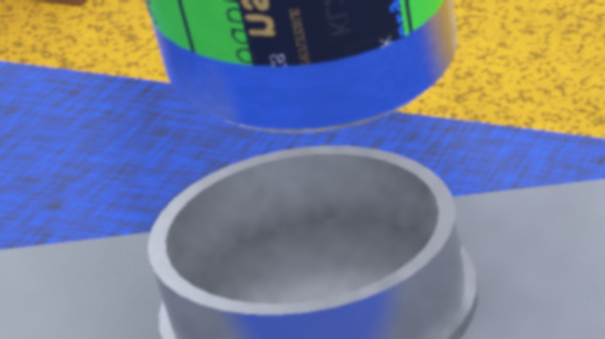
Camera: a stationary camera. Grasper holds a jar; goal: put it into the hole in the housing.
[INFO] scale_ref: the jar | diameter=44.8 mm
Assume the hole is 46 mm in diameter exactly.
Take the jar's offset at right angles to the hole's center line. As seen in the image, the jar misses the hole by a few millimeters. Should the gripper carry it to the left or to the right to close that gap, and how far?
To the left, 7.5 mm
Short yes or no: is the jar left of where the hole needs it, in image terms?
No
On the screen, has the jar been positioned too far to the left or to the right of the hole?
It has been positioned too far to the right.
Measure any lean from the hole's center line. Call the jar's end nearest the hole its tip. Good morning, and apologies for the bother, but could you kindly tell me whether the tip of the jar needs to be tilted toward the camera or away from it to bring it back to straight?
Toward
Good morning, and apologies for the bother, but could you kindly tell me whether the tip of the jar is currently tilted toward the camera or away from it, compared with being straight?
Away
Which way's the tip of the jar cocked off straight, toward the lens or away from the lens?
Away
